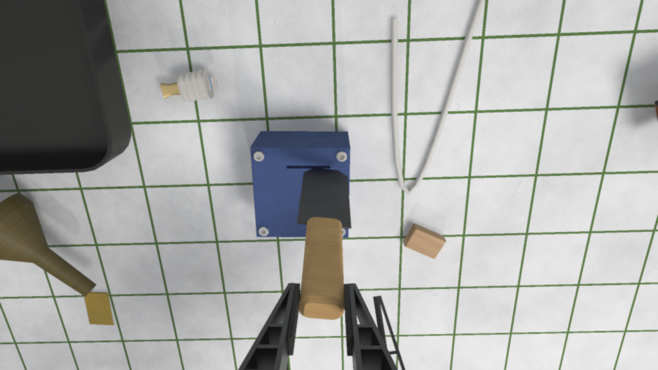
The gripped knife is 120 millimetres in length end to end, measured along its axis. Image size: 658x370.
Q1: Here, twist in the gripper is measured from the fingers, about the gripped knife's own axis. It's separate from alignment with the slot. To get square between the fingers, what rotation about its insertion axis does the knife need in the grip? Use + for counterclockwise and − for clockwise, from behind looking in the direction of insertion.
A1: 6°
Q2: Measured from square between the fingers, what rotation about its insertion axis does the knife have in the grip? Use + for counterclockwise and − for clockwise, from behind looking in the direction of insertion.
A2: -6°
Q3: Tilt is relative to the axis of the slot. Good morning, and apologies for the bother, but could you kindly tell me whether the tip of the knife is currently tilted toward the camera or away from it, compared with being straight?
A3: Toward
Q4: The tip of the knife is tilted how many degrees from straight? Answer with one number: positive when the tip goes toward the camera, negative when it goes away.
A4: +7°
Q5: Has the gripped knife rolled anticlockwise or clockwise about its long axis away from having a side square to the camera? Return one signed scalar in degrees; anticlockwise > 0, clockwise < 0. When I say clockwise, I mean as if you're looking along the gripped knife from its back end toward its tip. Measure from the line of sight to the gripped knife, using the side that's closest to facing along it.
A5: -4
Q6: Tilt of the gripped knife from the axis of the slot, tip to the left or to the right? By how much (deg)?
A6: 1 deg left
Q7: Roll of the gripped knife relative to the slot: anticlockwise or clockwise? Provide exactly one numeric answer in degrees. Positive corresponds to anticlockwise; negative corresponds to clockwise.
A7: -6
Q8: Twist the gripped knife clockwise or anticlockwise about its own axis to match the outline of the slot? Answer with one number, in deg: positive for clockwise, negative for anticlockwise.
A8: -6
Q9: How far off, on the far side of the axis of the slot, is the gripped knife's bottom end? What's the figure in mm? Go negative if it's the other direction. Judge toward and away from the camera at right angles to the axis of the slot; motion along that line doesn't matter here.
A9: -1
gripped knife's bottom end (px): (325, 169)
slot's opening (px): (308, 167)
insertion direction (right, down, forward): [0.01, -0.37, 0.93]
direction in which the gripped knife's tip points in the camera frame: [0.01, -0.49, 0.87]
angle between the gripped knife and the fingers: 12 deg
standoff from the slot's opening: 5 mm
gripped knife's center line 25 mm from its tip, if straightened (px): (325, 183)
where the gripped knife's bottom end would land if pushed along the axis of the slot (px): (325, 166)
